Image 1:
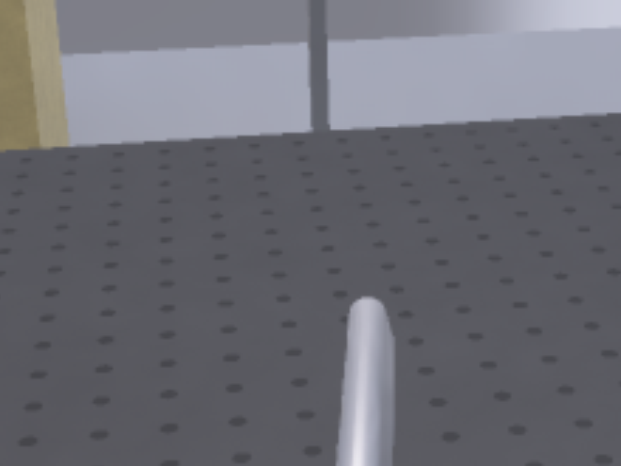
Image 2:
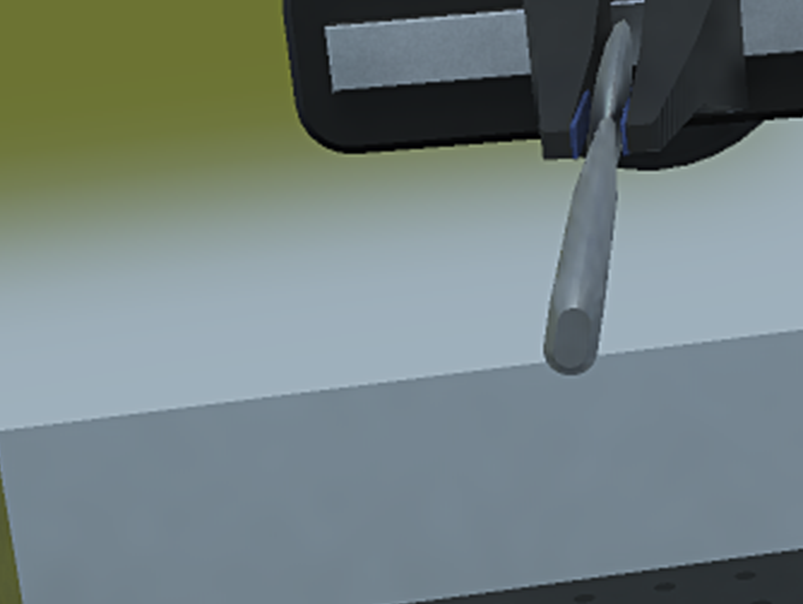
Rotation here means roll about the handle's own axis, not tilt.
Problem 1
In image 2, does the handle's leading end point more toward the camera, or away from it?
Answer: toward

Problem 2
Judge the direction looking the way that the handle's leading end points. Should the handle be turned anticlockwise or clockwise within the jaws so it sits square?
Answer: clockwise

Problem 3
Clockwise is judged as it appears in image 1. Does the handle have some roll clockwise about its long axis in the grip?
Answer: no

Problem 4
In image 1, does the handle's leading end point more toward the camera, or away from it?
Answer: away

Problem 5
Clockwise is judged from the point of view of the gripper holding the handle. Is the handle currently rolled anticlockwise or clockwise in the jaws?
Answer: anticlockwise

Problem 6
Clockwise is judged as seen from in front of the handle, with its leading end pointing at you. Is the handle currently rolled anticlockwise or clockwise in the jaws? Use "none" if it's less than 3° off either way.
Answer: clockwise
